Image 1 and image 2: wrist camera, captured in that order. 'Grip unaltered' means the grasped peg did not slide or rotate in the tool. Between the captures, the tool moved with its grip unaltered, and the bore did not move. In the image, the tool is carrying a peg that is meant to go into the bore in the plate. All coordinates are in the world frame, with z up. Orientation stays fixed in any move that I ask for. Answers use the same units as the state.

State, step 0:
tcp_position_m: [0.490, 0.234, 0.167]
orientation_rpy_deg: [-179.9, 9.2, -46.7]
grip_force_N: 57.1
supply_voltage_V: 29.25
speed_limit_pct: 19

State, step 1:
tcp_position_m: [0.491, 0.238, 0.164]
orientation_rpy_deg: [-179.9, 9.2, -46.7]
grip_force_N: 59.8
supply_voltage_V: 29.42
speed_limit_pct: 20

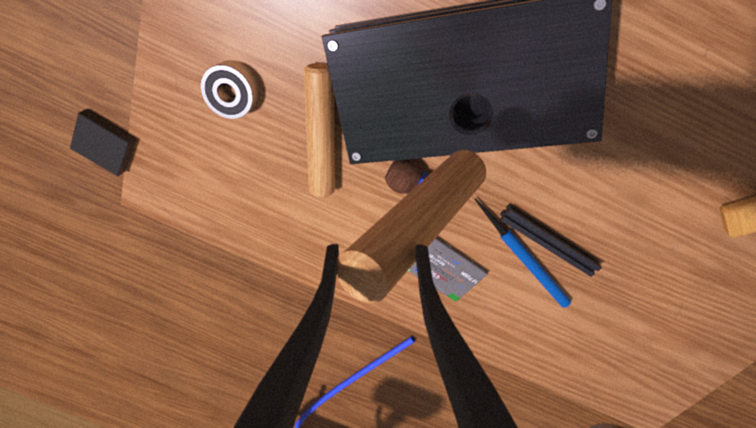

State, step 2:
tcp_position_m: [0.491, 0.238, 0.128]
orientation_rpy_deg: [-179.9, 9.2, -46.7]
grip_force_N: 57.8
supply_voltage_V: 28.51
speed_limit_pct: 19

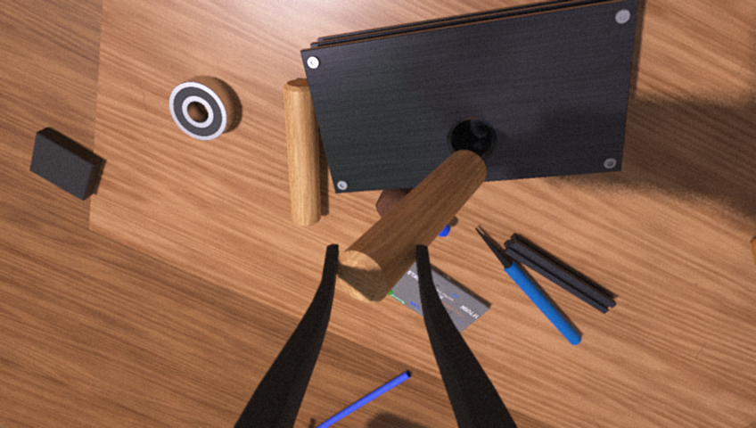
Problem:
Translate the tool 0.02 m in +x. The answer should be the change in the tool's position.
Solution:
[0.020, 0.000, 0.000]
